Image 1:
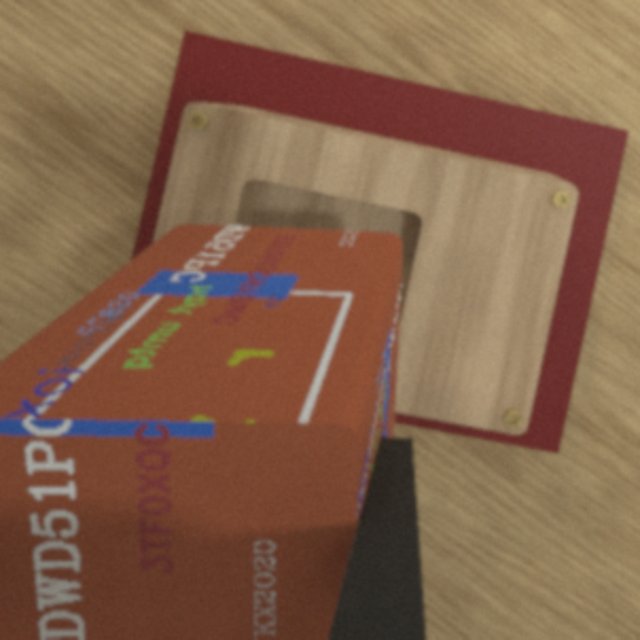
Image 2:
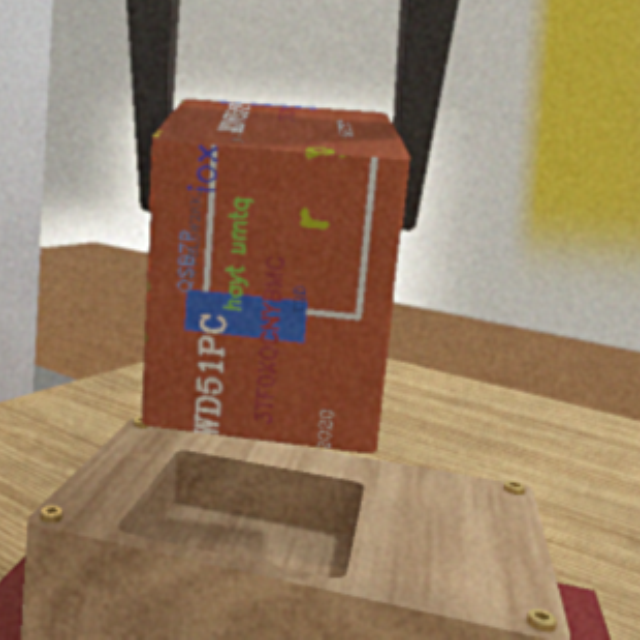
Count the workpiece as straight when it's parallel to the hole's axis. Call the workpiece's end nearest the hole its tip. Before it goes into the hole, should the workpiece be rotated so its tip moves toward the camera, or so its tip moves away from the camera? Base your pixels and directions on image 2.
It should be rotated so its tip moves toward the camera.
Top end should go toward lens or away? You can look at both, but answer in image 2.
away
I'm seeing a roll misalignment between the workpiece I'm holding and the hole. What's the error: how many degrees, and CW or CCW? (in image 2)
9° CCW
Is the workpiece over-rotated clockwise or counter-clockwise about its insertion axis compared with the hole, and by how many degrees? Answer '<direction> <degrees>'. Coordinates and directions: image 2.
counter-clockwise 9
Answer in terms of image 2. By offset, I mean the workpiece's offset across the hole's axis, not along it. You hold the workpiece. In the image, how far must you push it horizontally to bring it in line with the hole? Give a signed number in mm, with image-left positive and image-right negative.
+1 mm
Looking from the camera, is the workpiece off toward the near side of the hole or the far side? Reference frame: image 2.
Near side
